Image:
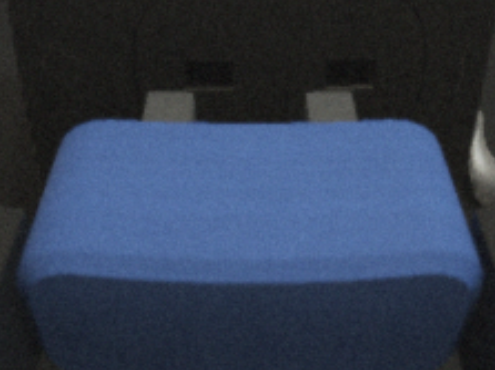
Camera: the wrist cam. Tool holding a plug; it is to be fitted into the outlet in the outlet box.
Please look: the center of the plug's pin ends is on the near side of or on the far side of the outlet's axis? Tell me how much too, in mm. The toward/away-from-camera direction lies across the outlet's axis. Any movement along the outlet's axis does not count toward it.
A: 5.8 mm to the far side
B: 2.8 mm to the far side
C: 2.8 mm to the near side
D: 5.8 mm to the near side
C

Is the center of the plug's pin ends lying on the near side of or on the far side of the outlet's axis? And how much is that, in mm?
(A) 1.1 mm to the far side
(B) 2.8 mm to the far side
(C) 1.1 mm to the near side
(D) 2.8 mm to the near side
D

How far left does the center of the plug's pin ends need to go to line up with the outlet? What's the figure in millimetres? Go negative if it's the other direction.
-4.6

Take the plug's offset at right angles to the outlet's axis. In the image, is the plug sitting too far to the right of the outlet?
No

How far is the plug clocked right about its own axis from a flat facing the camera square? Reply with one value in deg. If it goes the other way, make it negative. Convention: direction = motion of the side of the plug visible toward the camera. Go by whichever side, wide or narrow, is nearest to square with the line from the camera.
0

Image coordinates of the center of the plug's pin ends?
[249, 102]

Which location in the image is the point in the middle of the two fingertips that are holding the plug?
[249, 273]

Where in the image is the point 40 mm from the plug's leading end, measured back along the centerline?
[249, 335]

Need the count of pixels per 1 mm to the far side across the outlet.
5.1

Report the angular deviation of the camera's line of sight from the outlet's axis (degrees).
35°

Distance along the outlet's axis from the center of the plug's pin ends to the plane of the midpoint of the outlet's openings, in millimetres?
10.2 mm

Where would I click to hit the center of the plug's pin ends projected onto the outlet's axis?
[282, 116]

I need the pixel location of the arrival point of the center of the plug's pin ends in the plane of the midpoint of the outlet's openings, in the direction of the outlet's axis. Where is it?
[249, 62]
